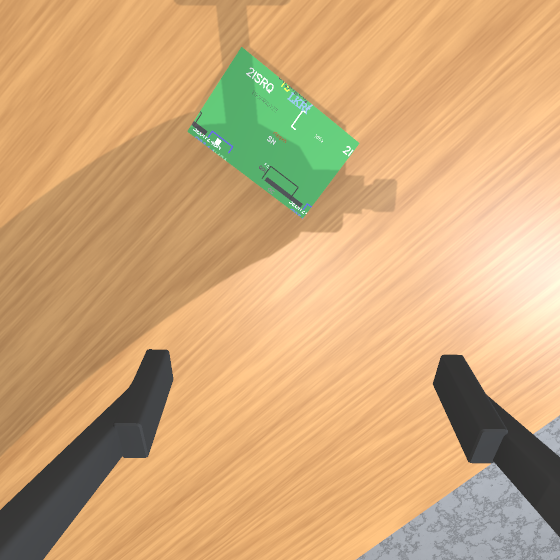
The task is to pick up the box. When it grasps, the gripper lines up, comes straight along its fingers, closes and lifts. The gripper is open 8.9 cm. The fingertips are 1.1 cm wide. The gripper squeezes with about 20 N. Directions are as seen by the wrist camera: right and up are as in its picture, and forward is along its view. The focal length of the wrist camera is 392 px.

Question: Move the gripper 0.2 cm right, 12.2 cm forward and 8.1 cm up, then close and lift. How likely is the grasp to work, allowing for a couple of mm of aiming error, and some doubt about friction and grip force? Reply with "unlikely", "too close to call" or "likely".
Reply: unlikely

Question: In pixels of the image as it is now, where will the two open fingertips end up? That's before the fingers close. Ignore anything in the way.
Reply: (227, 199) and (364, 202)

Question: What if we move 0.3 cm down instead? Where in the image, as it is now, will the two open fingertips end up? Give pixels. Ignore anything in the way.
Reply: (171, 374) and (436, 379)

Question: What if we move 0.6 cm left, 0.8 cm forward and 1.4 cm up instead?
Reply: (160, 321) and (409, 326)

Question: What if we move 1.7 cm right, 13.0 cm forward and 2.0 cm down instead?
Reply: (251, 352) and (384, 355)

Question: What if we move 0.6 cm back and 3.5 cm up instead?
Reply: (166, 260) and (443, 265)
